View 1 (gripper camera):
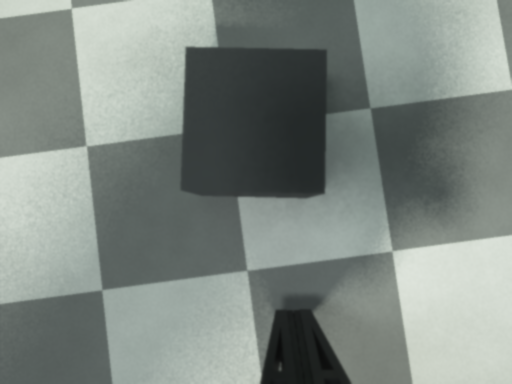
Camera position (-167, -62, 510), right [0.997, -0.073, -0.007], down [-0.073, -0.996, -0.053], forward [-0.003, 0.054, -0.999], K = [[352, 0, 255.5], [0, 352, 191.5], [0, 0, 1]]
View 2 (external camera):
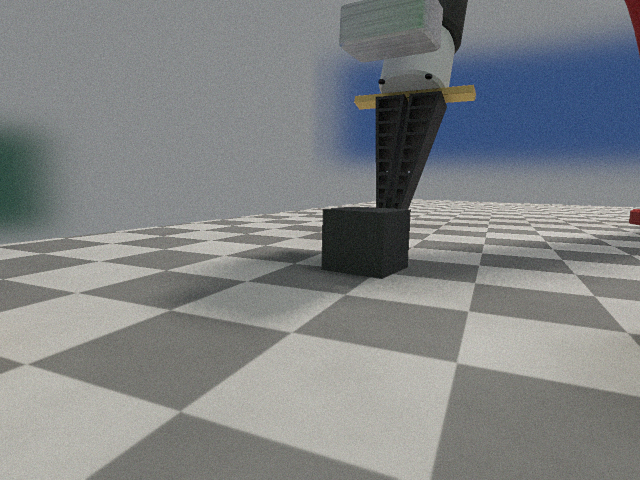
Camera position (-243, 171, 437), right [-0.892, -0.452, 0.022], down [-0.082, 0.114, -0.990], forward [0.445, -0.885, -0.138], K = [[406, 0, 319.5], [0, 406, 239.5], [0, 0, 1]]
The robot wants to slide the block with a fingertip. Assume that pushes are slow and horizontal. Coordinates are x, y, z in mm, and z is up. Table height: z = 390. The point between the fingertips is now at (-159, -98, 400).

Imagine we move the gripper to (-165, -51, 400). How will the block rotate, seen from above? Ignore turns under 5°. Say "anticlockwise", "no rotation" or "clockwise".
no rotation

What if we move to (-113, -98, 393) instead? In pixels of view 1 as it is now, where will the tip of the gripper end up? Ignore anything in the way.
(431, 309)

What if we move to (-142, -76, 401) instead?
(344, 249)
